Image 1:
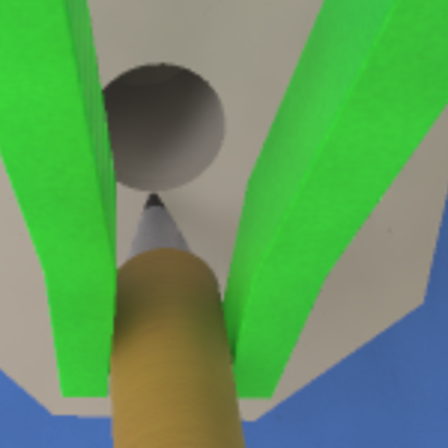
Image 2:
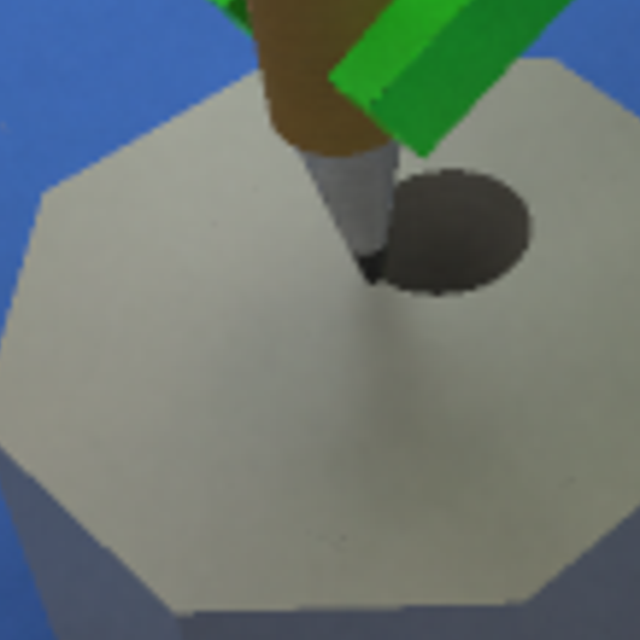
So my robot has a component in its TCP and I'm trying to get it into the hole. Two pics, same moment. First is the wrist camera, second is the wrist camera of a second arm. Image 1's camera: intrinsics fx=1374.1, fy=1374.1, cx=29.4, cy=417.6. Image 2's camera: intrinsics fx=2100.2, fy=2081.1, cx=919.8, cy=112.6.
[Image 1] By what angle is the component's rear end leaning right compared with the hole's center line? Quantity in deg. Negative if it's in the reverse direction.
0
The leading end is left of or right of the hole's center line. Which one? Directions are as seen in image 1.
Left
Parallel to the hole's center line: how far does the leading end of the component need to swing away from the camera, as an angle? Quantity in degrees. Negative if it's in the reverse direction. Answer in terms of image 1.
1
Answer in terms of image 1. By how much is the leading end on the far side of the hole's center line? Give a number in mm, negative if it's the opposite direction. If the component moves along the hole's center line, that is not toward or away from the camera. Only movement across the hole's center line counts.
10
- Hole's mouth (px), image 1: (156, 129)
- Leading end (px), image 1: (153, 196)
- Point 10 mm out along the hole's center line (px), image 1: (160, 160)
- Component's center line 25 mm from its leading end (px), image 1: (162, 286)
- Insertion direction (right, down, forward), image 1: [0.02, -0.59, 0.81]
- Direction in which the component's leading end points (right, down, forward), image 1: [0.02, -0.60, 0.80]
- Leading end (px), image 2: (373, 280)
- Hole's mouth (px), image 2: (444, 230)
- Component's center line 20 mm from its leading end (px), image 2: (352, 157)
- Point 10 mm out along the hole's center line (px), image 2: (438, 170)
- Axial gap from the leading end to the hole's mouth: 0 mm
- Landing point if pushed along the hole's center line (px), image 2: (373, 281)
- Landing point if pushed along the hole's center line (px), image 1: (153, 196)
